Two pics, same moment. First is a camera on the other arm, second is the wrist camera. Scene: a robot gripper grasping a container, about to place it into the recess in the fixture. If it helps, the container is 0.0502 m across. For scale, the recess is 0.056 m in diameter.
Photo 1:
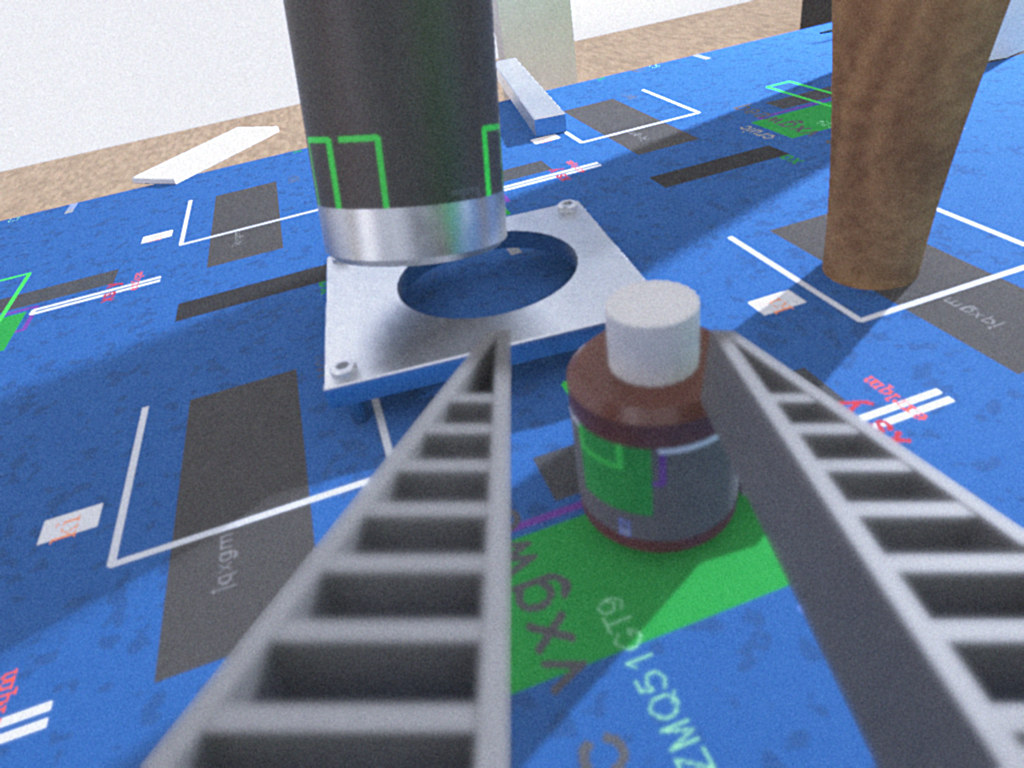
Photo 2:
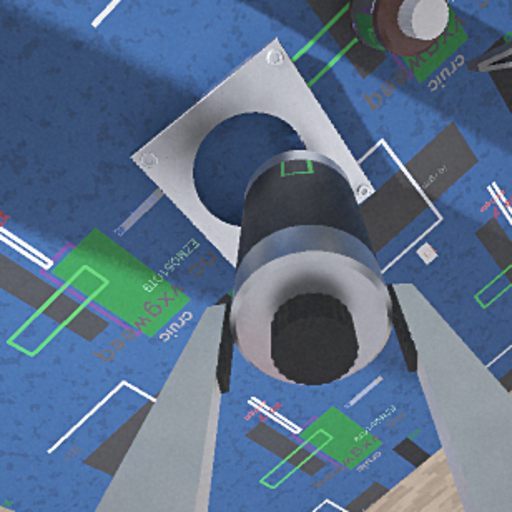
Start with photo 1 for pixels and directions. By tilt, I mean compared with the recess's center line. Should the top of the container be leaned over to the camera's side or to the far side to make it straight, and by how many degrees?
To the camera's side, 13 degrees.
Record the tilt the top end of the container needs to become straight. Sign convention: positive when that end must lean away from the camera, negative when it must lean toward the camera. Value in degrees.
-13°
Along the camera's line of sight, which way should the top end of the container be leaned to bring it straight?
Toward the camera
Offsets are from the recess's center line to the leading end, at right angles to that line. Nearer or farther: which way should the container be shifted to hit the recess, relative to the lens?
Farther
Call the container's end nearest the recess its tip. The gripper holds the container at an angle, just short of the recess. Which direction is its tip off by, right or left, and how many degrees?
Left, 7 degrees
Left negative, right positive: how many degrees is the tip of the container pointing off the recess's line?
-7°
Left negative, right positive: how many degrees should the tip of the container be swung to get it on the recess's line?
7°
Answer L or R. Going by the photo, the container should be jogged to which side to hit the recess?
R
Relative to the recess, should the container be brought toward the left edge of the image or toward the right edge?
It should be brought toward the right edge.
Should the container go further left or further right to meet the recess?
right
